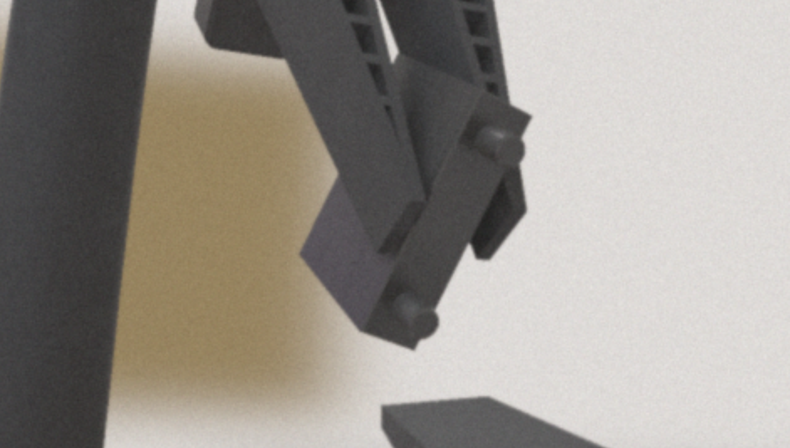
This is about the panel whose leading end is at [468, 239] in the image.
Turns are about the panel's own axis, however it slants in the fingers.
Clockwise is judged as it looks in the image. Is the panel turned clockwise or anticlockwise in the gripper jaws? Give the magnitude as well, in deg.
Clockwise, 16°
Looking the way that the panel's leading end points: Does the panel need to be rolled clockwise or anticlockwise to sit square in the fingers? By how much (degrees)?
Clockwise, 16°
